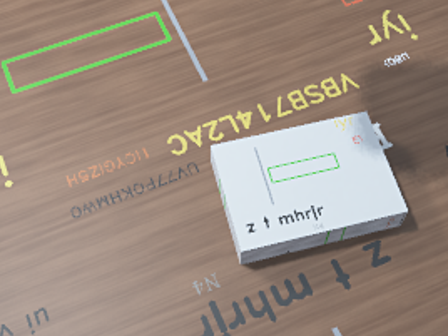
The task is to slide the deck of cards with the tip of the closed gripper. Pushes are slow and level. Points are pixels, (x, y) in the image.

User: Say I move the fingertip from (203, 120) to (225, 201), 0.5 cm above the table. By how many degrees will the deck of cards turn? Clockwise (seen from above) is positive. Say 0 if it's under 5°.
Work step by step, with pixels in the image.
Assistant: In the image, it goes mostly down.
The center of mass is at (305, 185).
The push's line passes left of the center of mass.
Pushing down, left of the center of mass, turns it counterclockwise.
Answer: -31
